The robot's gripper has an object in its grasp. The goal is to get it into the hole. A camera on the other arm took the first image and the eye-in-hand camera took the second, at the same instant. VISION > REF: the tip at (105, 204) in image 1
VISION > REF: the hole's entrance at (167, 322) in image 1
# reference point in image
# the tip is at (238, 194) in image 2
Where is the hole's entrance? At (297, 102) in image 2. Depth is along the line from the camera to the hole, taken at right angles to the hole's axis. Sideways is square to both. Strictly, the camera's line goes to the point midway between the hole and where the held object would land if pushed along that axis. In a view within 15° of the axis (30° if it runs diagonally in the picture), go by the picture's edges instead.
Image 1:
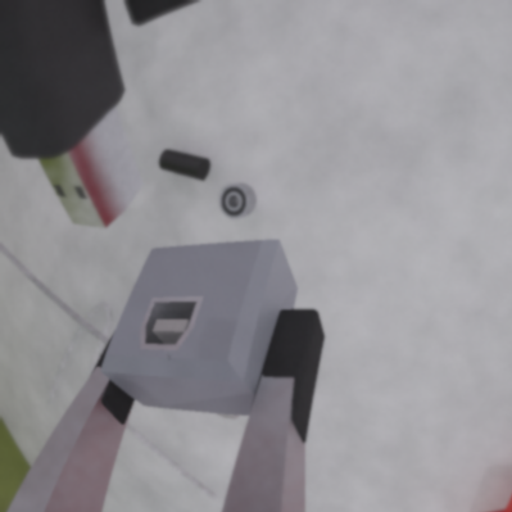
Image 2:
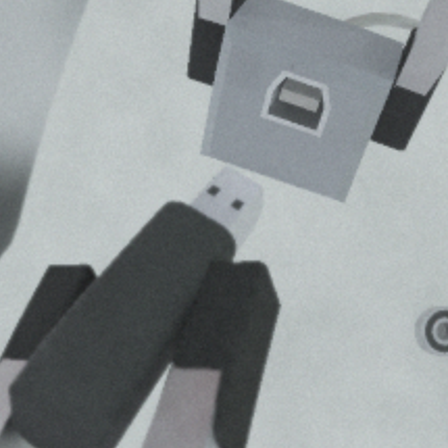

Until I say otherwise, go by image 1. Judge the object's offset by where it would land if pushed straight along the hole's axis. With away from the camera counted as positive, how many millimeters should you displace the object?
1.1 mm
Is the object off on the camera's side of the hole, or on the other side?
the camera's side
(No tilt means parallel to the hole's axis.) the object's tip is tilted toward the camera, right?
no
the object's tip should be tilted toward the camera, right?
yes
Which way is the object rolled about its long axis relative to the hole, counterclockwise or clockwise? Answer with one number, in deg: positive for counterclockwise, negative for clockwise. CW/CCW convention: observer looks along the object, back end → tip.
-6
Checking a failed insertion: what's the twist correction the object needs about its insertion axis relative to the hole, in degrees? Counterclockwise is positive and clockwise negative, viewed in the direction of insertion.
6°
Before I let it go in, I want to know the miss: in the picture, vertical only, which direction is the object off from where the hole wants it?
Up
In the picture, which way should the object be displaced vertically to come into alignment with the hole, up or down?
Down
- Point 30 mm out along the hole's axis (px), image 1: (60, 169)
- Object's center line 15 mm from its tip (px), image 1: (59, 98)
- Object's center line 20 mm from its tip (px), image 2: (161, 288)
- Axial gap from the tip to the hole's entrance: 23.0 mm
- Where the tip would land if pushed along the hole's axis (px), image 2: (282, 103)
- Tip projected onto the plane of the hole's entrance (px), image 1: (181, 316)
